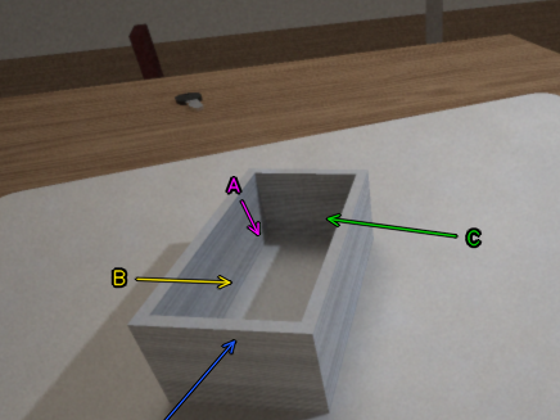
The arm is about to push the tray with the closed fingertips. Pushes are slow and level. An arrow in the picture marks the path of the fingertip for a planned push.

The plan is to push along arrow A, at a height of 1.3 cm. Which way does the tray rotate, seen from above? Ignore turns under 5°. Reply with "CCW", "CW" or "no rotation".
CW
